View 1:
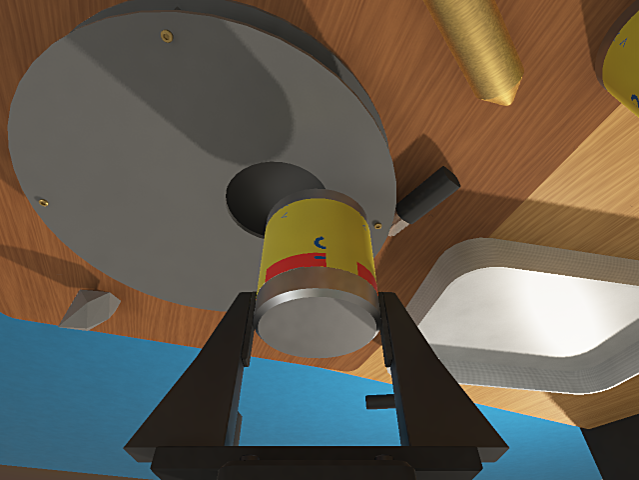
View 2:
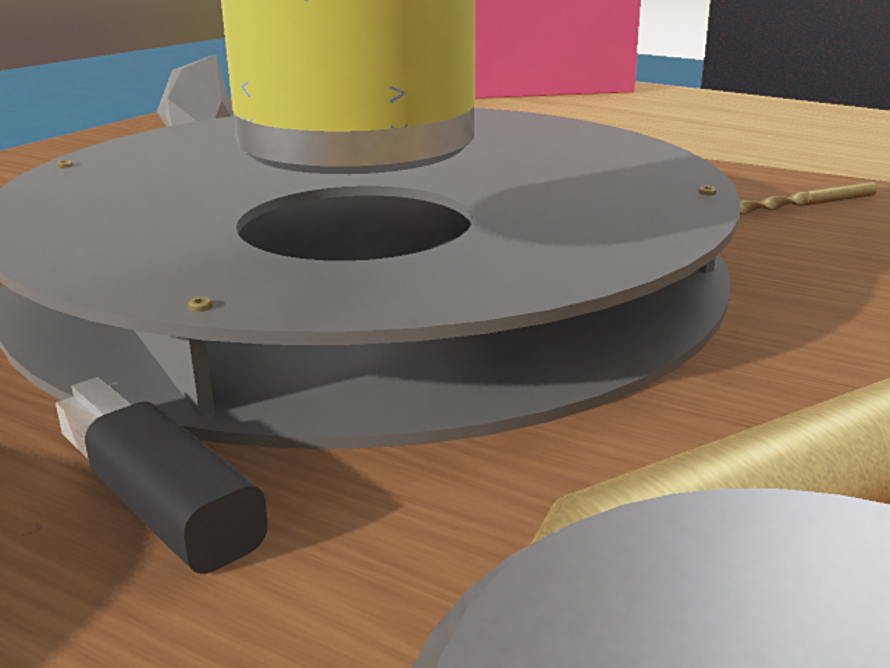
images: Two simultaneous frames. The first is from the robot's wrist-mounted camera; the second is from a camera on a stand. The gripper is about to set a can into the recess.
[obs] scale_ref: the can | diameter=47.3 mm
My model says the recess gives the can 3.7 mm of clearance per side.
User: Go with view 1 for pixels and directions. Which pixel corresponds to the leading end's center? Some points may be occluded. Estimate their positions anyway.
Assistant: [317, 225]
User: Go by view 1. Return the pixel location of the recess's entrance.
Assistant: [277, 205]
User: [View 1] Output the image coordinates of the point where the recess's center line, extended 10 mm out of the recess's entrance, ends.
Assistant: [276, 218]
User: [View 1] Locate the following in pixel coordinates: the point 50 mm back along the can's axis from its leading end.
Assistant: [317, 318]
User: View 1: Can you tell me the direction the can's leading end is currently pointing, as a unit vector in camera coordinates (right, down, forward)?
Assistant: [0.00, -0.72, 0.69]
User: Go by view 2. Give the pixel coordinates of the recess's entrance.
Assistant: [355, 219]
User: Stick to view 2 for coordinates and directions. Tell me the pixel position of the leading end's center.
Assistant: [357, 145]
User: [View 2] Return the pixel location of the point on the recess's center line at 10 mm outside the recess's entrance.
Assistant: [353, 177]
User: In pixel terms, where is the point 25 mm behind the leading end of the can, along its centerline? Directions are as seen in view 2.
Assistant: [350, 15]
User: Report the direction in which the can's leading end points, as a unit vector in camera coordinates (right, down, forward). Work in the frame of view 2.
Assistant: [0.01, 0.91, 0.42]
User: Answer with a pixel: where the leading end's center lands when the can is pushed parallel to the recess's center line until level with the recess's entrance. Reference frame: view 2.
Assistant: [362, 251]
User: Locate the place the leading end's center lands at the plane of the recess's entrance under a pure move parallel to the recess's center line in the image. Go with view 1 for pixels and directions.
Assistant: [317, 194]
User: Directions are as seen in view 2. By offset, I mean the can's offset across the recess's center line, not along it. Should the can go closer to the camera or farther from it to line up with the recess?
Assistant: Farther
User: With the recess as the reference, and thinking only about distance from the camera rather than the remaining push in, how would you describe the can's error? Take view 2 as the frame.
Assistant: Closer to the camera than the target
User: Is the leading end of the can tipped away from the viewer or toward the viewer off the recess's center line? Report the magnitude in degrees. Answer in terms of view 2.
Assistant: 0 degrees
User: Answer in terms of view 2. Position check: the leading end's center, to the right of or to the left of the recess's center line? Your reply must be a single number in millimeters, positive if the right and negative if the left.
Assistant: 1
